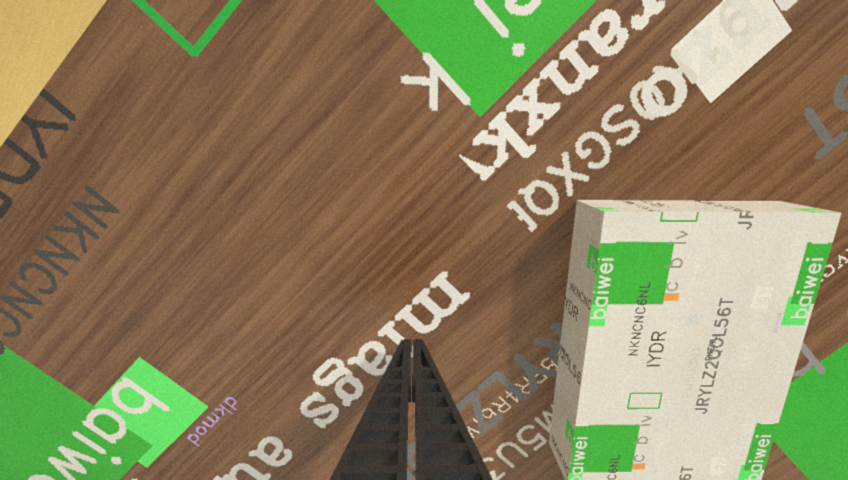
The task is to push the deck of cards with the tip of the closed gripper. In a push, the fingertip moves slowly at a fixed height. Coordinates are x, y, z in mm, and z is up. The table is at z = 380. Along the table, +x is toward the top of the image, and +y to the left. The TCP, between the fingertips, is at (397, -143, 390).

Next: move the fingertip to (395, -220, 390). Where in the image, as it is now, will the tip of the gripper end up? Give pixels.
(640, 349)

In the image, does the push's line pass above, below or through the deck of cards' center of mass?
Through it

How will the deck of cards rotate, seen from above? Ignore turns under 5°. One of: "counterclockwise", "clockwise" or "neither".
neither
